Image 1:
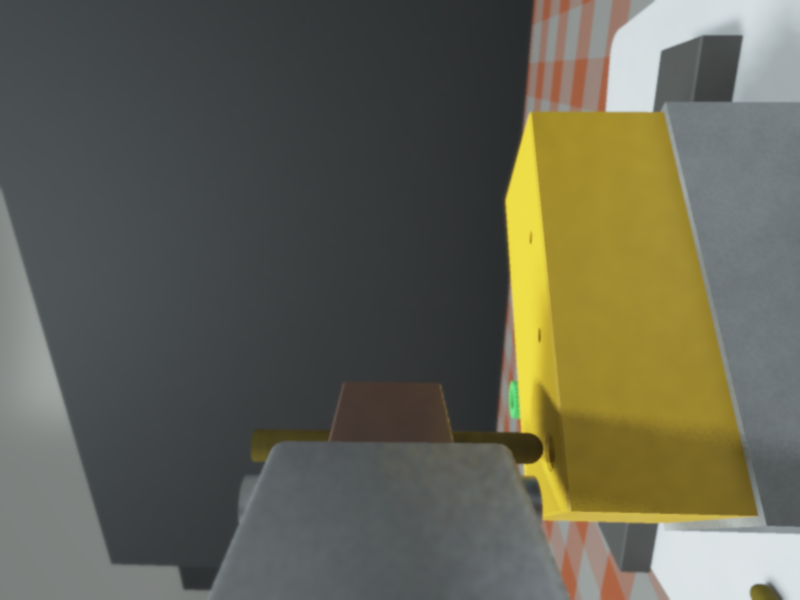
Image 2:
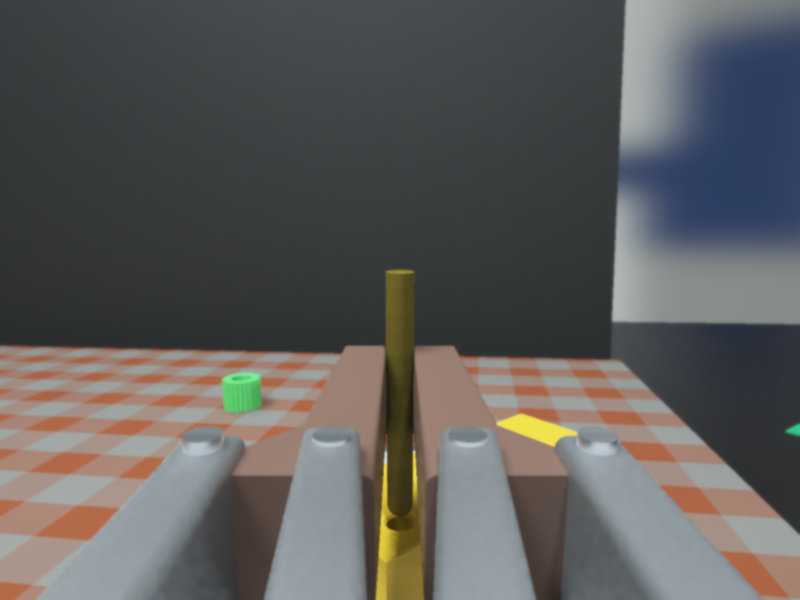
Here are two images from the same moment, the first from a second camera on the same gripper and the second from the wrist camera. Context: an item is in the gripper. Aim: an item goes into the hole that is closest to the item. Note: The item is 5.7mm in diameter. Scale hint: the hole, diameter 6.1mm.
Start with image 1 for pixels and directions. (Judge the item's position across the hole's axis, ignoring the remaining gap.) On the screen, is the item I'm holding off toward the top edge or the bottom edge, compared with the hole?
top

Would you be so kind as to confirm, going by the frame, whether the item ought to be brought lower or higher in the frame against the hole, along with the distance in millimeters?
Lower, 1 mm

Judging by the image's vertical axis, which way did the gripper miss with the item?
Up

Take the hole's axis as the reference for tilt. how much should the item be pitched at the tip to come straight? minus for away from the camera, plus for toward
+3°

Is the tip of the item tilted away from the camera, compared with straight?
Yes

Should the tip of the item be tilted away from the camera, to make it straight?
No

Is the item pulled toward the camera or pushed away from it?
pushed

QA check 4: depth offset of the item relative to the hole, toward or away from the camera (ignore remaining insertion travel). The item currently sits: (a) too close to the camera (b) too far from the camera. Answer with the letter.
b

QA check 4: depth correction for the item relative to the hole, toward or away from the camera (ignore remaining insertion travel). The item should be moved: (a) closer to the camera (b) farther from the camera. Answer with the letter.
a
